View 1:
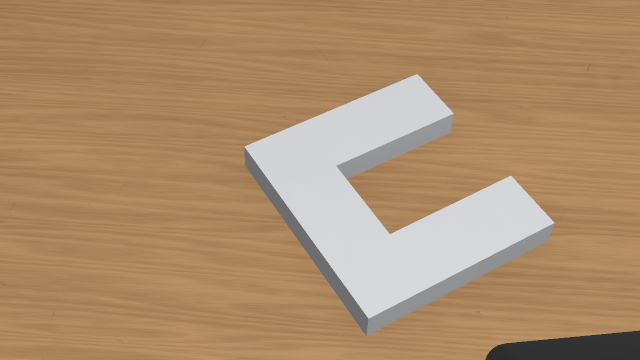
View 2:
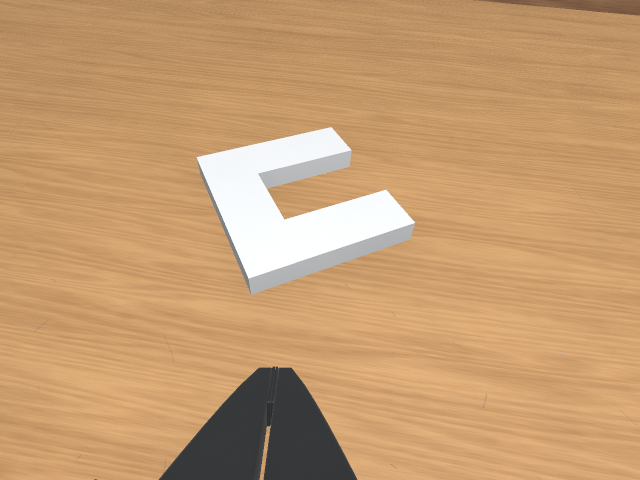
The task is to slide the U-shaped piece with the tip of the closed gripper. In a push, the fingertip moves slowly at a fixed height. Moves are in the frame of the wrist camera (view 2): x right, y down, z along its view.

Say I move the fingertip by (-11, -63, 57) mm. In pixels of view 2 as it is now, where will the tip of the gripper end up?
(267, 220)

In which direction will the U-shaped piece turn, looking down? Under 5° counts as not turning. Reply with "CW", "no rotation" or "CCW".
CW

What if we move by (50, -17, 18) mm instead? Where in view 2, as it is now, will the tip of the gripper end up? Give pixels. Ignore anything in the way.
(396, 321)
